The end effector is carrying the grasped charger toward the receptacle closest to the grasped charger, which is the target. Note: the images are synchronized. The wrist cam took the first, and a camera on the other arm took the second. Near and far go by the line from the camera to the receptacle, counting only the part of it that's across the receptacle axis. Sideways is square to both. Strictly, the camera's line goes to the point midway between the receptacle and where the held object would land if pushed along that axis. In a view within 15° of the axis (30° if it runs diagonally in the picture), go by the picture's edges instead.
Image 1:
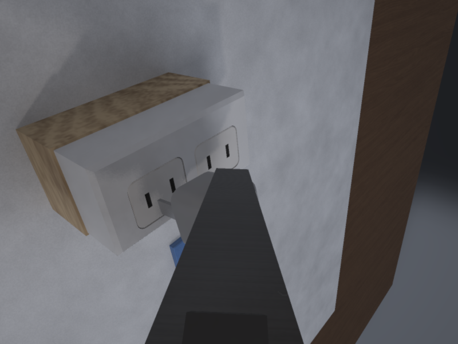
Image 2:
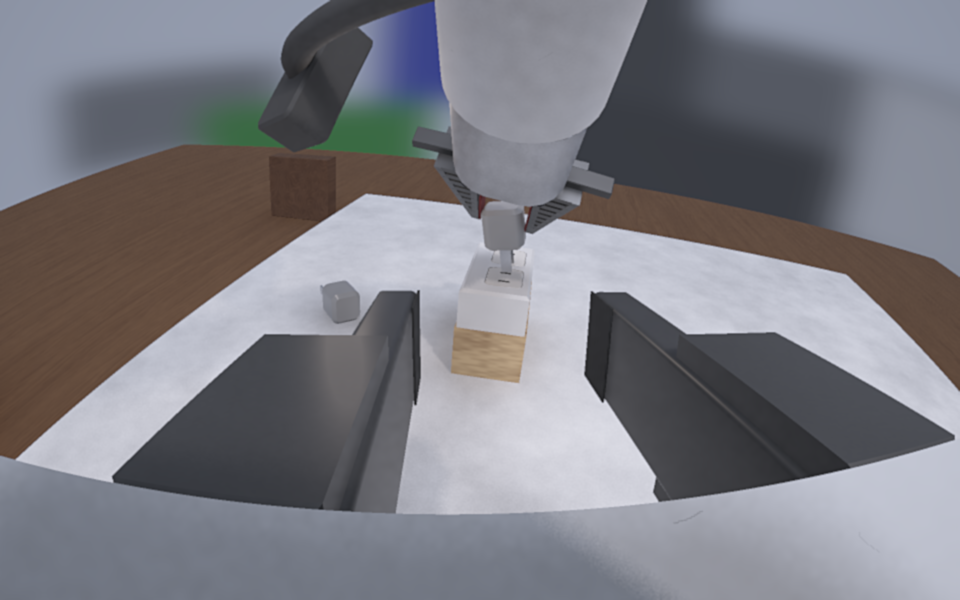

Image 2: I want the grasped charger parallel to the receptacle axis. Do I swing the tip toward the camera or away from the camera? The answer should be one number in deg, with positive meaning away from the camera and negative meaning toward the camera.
-2
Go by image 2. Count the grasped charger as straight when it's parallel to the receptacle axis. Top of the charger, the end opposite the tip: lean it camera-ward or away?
Away
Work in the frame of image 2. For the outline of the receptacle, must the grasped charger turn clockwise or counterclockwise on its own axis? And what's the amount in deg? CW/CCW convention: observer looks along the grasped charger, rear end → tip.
Counterclockwise, 2 deg
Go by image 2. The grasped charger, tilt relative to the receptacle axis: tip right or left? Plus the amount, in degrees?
Right, 11 deg
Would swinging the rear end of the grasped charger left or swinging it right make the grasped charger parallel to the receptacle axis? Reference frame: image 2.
Right
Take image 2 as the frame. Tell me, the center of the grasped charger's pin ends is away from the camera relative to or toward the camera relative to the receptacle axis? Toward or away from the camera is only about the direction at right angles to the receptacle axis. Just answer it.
Away
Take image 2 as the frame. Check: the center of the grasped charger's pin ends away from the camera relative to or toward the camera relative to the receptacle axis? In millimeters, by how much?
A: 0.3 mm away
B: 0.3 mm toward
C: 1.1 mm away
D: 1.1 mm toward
C
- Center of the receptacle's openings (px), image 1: (161, 192)
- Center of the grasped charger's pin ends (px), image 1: (173, 198)
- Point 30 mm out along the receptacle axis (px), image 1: (212, 219)
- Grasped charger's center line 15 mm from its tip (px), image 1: (195, 206)
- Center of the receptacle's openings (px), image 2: (504, 277)
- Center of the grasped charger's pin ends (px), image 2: (508, 267)
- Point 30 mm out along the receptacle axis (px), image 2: (510, 231)
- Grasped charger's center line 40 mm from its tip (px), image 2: (502, 205)
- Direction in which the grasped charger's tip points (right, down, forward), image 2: [0.11, 0.88, 0.46]
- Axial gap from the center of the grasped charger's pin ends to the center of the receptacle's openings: 6.1 mm
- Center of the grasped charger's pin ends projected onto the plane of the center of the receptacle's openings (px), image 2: (507, 276)
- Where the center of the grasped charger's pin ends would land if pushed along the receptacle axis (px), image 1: (163, 193)
